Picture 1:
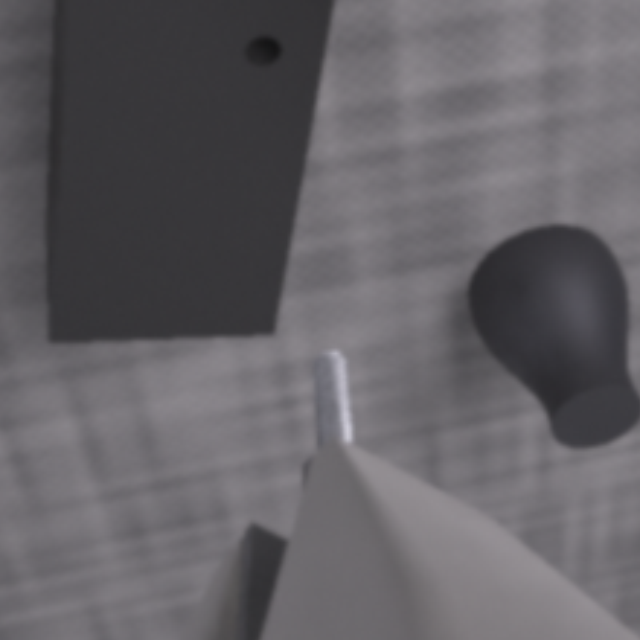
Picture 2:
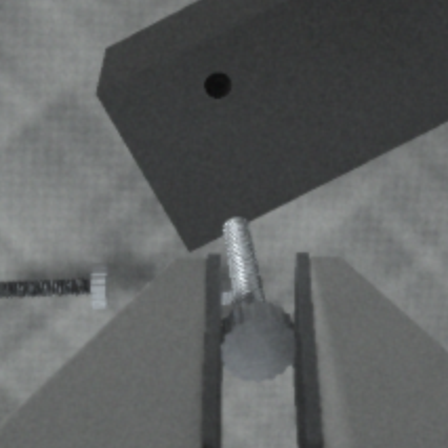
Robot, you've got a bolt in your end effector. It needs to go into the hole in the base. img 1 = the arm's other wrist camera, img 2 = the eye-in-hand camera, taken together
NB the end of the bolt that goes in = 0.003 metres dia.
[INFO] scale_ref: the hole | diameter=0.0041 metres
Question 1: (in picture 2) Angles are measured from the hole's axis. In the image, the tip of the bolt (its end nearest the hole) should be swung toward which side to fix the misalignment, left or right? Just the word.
right
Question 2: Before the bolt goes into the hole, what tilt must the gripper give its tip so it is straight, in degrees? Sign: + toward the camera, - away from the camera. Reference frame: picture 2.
-7°
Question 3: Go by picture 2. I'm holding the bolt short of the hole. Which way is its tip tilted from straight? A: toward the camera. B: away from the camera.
A
